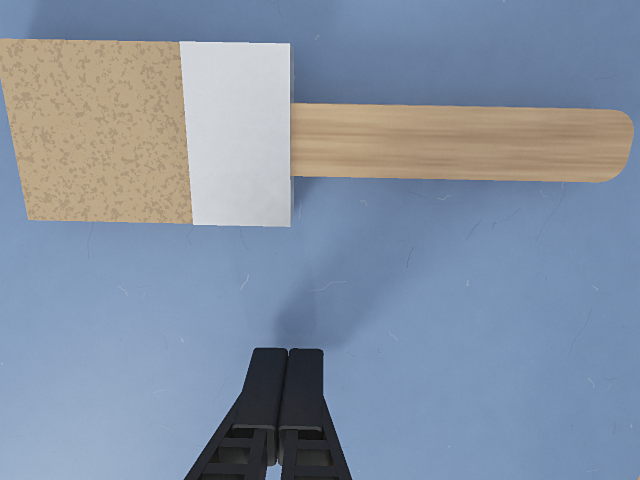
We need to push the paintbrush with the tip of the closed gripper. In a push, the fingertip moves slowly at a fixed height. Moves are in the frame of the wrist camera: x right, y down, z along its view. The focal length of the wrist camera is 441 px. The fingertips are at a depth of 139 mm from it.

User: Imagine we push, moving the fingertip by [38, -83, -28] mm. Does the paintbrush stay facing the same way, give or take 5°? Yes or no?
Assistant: No
